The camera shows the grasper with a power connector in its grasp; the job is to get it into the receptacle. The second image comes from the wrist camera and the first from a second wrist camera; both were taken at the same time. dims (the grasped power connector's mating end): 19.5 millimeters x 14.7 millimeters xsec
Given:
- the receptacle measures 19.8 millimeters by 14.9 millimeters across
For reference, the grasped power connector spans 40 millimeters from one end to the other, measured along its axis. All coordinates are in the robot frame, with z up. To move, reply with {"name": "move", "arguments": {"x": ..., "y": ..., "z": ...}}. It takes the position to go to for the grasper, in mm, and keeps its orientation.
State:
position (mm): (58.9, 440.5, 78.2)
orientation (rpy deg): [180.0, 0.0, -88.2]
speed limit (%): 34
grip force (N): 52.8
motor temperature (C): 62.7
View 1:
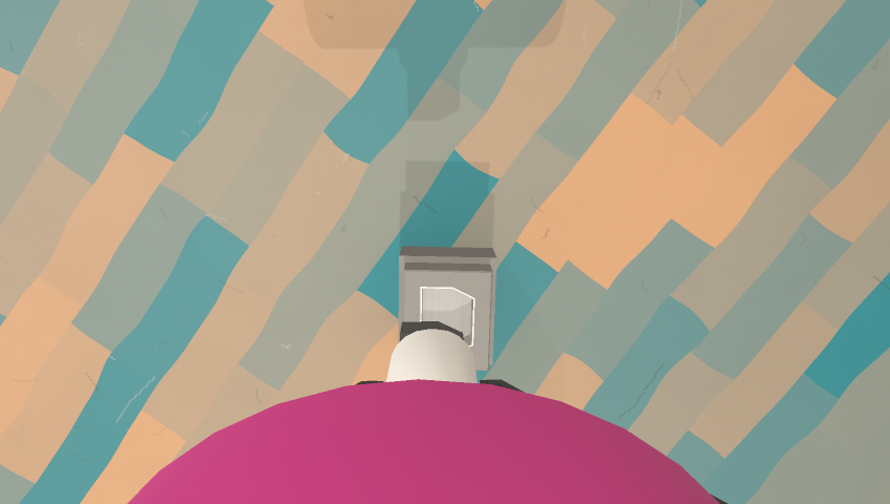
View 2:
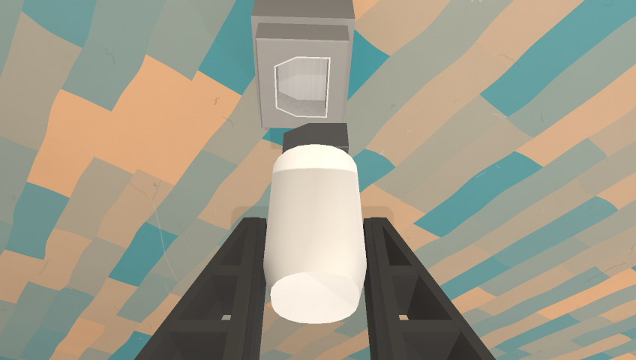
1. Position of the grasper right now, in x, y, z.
(58.9, 440.5, 78.2)

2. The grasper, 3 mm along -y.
{"name": "move", "arguments": {"x": 58.9, "y": 437.5, "z": 78.2}}

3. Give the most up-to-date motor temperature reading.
62.7 C
